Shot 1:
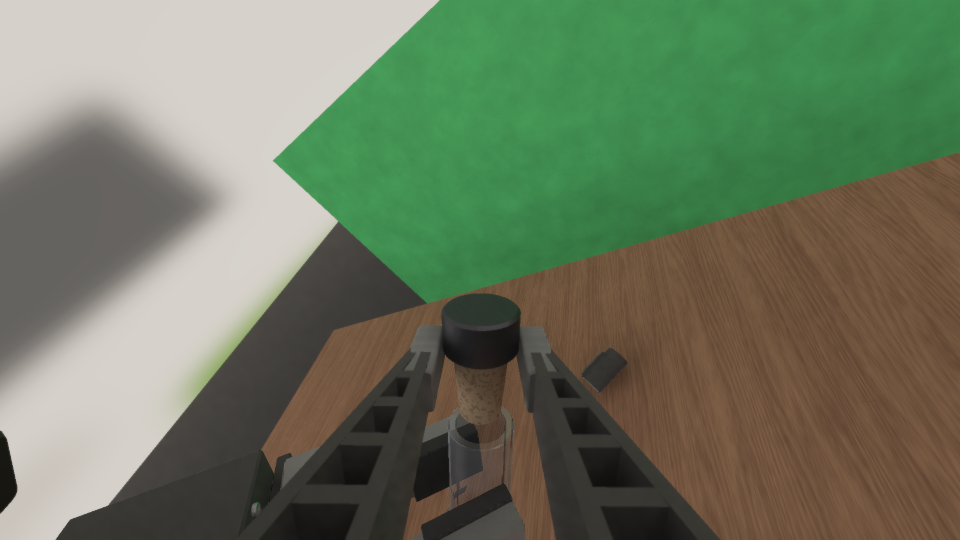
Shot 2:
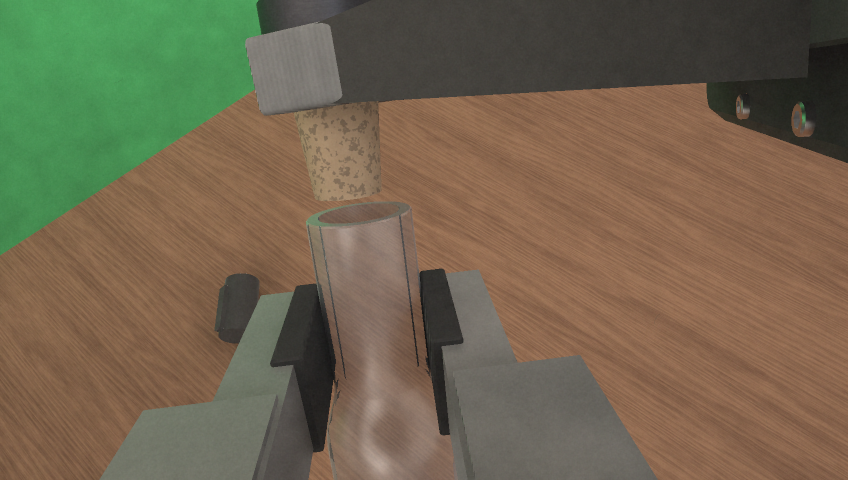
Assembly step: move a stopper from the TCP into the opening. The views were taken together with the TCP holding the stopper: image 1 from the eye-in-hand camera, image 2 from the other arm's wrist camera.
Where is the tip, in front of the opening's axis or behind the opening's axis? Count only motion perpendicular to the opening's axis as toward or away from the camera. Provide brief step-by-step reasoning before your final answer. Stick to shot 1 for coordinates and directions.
Shot 1: tip at (480,408), opening at (480,422)
Shot 2: tip at (348,193), opening at (359,212)
Let g be the gap along the axis, d the offset away from shot 1's camera, and s the offset to the right in shot 1
s ≈ -0.2 mm
In shot 1 it looks 4.8 mm out along the axis: 0.72 g + 0.69 d = 4.8
In shot 2 it looks -1.8 mm across the axis (right is positive): -0.88 d + 0.48 s = -1.8
Solving: g = 4.8 mm, d = 1.9 mm
=> Behind
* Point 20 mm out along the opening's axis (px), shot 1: (481,378)
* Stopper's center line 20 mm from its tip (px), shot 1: (480,364)
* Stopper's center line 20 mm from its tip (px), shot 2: (336,106)
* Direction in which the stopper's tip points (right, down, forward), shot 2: [0.10, 0.96, 0.28]
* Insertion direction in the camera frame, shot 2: [0.11, 0.96, 0.27]
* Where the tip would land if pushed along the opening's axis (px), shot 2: (351,213)
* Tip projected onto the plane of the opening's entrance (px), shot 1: (480,418)
